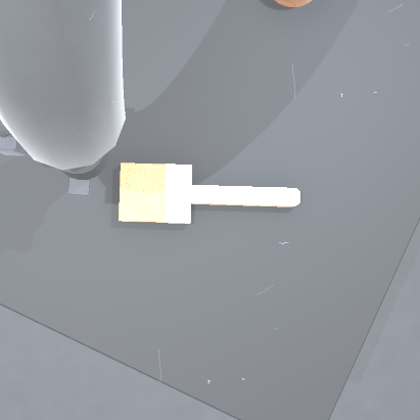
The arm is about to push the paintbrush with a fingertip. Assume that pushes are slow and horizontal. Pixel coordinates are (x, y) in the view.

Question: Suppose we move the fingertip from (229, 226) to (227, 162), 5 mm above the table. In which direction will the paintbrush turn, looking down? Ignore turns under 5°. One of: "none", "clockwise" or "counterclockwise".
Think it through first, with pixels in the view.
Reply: In the view, it goes mostly up.
The center of mass is at (187, 194).
The push's line passes right of the center of mass.
Pushing up, right of the center of mass, turns it counterclockwise.
Answer: counterclockwise
